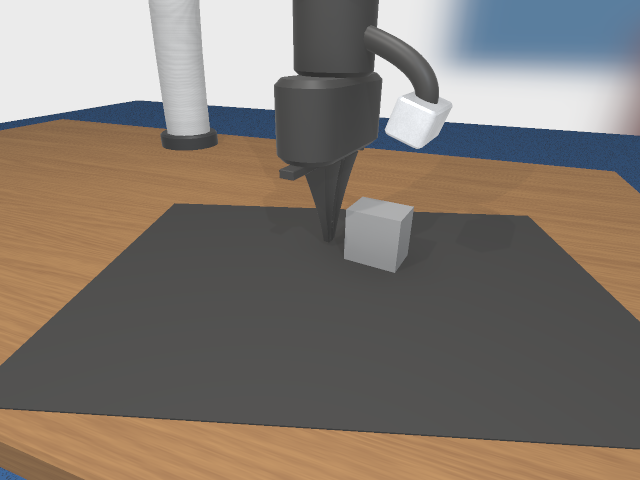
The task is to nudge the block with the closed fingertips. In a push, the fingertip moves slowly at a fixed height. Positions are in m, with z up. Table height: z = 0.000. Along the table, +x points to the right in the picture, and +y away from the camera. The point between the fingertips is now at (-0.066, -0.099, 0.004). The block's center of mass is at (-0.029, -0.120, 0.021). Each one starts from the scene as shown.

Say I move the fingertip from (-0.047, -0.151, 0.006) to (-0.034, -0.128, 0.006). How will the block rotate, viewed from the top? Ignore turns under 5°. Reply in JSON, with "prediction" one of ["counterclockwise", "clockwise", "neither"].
{"prediction": "neither"}

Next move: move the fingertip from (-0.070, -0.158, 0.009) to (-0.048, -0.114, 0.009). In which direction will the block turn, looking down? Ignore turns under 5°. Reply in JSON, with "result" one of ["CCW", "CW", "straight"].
{"result": "CW"}

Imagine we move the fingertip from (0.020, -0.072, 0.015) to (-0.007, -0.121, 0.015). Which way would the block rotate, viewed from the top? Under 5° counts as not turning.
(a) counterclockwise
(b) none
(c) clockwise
c

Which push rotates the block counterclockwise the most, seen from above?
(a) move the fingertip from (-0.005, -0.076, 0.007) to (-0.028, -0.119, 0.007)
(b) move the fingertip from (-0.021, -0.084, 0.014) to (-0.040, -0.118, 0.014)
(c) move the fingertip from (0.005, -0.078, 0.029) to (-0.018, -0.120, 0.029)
(b)

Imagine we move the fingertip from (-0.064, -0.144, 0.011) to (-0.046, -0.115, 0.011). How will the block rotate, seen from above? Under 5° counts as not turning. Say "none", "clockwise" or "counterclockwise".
clockwise

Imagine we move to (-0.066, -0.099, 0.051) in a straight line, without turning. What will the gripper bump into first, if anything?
Nothing

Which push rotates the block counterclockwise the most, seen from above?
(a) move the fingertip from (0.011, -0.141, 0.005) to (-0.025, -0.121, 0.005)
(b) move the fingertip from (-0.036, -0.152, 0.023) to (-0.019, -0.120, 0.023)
(b)
